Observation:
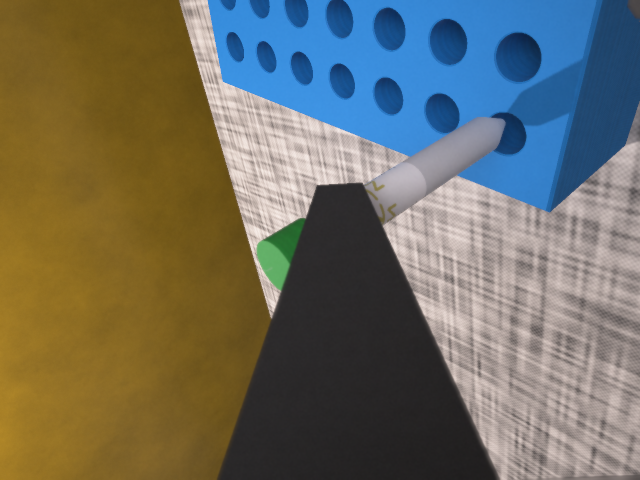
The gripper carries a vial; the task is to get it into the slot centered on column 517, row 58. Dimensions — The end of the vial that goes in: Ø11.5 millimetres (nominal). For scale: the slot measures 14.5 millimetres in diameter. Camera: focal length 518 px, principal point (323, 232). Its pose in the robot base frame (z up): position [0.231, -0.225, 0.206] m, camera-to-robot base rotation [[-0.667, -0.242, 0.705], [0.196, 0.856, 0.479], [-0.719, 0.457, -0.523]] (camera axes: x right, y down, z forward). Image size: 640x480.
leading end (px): (501, 123)
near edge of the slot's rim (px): (537, 45)
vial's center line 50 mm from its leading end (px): (401, 187)
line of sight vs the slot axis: 32 deg
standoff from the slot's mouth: 1 mm
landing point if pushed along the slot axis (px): (503, 121)
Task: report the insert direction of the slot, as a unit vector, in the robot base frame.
[0.00, 0.00, -1.00]
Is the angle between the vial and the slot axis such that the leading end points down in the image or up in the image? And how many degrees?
0 deg
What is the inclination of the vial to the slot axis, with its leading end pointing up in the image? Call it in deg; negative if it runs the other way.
0
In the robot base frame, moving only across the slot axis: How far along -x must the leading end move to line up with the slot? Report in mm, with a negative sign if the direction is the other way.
5
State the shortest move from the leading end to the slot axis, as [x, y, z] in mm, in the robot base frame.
[-5.2, -20.1, 0.0]
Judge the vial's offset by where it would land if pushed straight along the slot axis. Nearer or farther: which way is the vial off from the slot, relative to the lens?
Farther
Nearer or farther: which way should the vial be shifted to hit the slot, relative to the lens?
Nearer
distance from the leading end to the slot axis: 21 mm
